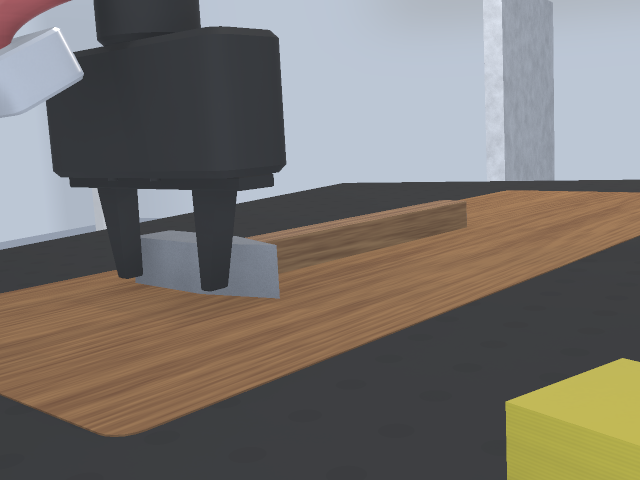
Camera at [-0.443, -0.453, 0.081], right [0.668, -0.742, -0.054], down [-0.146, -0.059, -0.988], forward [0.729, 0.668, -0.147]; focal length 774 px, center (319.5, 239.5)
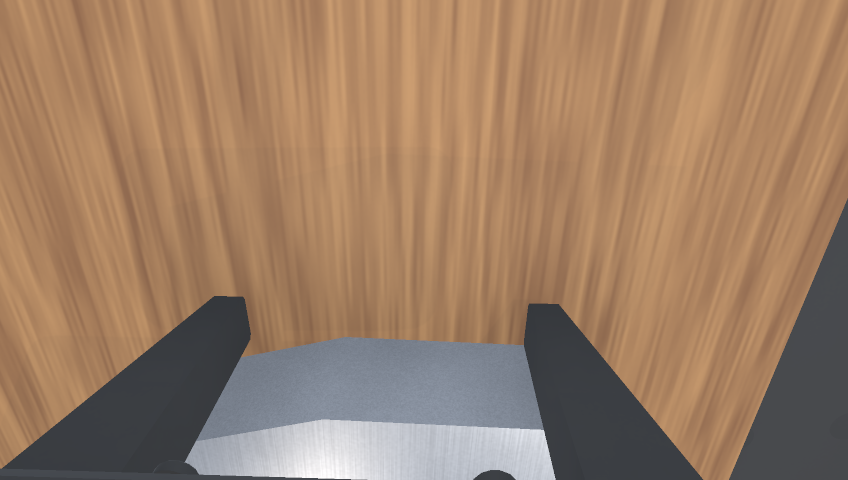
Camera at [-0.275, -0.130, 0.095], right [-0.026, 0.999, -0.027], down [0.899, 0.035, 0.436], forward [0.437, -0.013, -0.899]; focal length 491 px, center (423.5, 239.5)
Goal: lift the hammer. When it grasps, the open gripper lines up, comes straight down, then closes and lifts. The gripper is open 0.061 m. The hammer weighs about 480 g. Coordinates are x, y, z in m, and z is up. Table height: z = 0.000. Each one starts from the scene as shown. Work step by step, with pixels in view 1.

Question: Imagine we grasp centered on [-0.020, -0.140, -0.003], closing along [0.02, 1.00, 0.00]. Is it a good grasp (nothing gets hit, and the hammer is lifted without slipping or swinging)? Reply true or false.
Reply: Open fingertips: [365, 241] and [436, 247]
Their height above the table: -0.003 m
Way in: a finger hits the table at [355, 238].
Answer: false

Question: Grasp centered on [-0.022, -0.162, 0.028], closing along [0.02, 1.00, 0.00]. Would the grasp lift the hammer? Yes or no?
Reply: Open fingertips: [386, 199] and [461, 202]
Their height above the table: 0.028 m
Way in: clear.
Between the pads: nothing. They close 0.008 m short of it.
Answer: No
